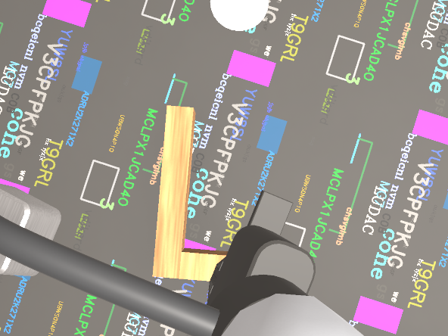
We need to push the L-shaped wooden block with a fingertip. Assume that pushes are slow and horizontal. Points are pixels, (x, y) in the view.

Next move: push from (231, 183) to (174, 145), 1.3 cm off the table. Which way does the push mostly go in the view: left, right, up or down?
left

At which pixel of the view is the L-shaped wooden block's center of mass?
(201, 222)

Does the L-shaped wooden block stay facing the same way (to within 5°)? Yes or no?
No
